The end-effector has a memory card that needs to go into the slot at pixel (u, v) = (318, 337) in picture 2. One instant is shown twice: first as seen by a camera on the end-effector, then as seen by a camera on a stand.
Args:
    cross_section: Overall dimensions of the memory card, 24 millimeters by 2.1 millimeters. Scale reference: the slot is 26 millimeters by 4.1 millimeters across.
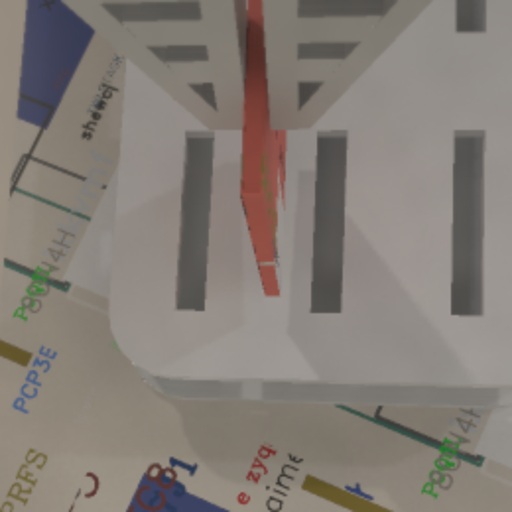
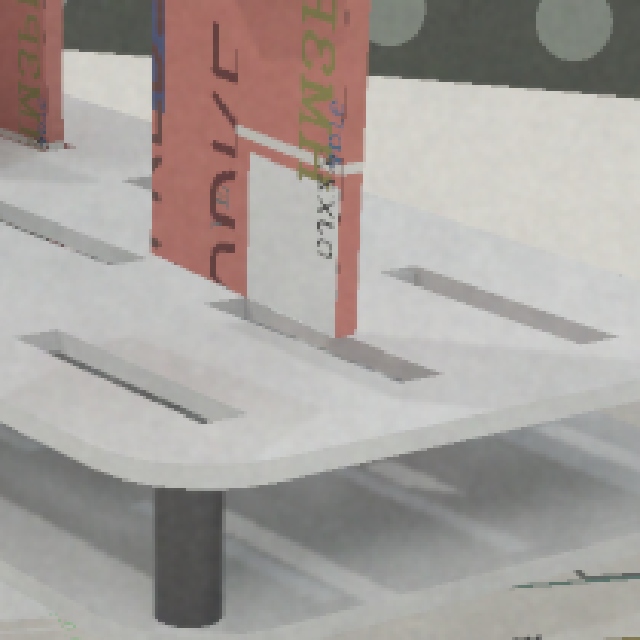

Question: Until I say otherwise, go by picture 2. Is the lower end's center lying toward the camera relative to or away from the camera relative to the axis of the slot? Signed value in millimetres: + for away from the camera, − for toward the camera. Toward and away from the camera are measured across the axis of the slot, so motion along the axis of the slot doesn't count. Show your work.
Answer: Picture 2: lower end at [250, 293], slot at [318, 337]
Picture 1: lower end at [276, 206], slot at [329, 220]
Let g be the gap along the axis, d the offset away from picture 2's camera, and s the offset to the right in picture 2
s ≈ -5.5 mm
In picture 2 it looks 3.2 mm out along the axis: 0.96 g + 0.28 d = 3.2
In picture 1 it looks 1.4 mm out along the axis: 0.41 g + 0.75 d - 0.52 s = 1.4
Solving: g = 4.6 mm, d = -4.5 mm
Answer: -4.5

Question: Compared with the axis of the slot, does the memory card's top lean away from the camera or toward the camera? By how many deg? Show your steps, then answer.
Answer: If it were straight, the memory card would be seen about 75° from end-on
It's seen about 71° from end-on
Its top leans 75 - 71 = 4° toward the camera, so its lower end points away from the camera
Answer: toward, 4°

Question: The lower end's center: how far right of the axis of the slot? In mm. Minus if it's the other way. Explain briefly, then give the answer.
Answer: Lower end at [250, 293], slot at [318, 337]
Gap along the axis ≈ 4.7 mm
Pushed straight in, it lands at [249, 352]
Its miss has a component of 69.1 px left
Scale that way ≈ 12.67 px/mm
Offset = 69.1 / 12.67 = 5.5 mm
Answer: -5.5

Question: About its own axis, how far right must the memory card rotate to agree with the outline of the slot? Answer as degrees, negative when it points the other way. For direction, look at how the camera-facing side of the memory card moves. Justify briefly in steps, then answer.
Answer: Across its lower end, its midline runs from [239, 296] to [261, 291]
Matched to the slot, that would run from [239, 295] to [261, 291]
So it's rolled about 0°
Answer: 0
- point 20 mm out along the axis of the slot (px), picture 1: [334, 144]
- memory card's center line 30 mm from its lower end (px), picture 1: [257, 83]
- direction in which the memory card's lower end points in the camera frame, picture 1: [0.13, 0.09, 0.99]
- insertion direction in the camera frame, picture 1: [0.10, 0.14, 0.99]
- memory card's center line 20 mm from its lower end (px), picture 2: [255, 35]
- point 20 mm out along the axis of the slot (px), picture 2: [325, 85]
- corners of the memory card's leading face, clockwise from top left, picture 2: [151, 255], [172, 250], [356, 335], [334, 340]
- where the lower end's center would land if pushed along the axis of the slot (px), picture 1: [277, 222]

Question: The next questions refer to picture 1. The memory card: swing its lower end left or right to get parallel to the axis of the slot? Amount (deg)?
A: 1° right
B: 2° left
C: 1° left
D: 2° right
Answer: B

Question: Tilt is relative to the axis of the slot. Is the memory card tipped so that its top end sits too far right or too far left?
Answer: left
